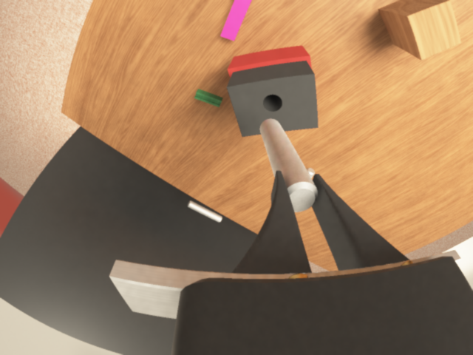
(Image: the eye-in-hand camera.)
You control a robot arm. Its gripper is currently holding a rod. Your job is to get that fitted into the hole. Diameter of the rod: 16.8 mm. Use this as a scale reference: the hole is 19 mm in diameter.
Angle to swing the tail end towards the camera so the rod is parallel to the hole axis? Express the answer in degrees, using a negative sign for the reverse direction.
-14
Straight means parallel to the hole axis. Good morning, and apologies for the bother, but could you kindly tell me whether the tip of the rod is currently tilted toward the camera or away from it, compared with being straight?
Away
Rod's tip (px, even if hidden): (270, 128)
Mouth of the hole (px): (272, 103)
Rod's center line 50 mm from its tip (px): (282, 155)
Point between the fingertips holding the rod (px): (294, 184)
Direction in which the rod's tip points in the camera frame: [0.00, -0.55, 0.83]
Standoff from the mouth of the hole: 45 mm
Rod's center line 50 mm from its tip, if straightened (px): (270, 172)
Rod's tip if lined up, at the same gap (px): (273, 128)
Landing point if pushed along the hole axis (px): (269, 102)
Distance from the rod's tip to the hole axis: 3 mm
